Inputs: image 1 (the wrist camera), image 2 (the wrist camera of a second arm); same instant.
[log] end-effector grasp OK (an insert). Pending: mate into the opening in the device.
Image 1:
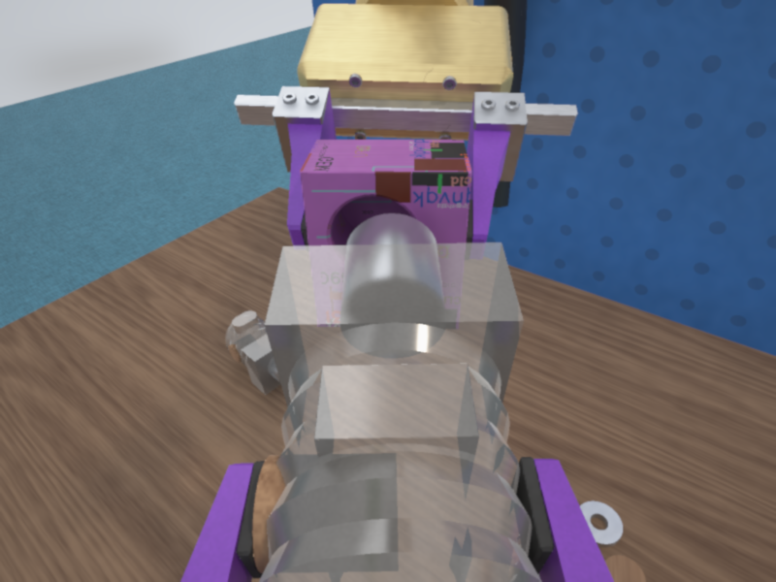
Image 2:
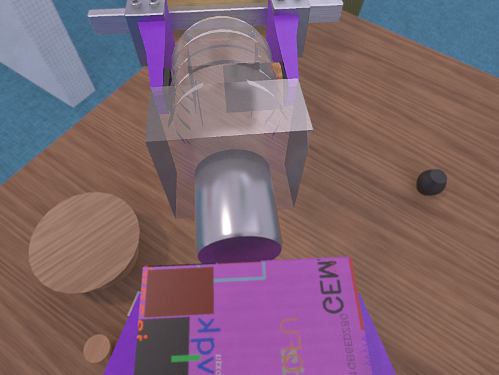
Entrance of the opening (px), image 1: (373, 238)
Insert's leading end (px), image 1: (391, 249)
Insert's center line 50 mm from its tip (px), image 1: (394, 402)
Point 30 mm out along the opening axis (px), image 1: (365, 297)
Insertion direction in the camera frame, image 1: [0.05, -0.56, 0.83]
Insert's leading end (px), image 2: (240, 254)
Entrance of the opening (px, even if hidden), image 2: (260, 274)
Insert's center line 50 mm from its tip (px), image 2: (228, 127)
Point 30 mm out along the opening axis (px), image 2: (254, 177)
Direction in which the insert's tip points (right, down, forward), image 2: [0.10, 0.83, -0.55]
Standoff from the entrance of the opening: 6 mm
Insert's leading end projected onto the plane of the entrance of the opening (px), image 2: (240, 275)
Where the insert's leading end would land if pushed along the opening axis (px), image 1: (392, 239)

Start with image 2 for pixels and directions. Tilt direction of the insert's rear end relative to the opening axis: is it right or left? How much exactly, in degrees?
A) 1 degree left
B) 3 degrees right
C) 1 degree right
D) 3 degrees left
D

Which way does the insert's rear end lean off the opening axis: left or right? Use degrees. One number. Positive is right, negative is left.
-3

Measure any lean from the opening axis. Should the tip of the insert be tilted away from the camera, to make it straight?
Yes

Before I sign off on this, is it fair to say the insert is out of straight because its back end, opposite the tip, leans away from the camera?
Yes

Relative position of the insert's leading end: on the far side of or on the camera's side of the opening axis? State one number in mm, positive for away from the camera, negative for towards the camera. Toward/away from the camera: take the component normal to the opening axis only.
0

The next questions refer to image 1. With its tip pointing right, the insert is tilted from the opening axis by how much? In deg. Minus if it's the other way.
-4

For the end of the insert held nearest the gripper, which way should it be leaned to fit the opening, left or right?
left
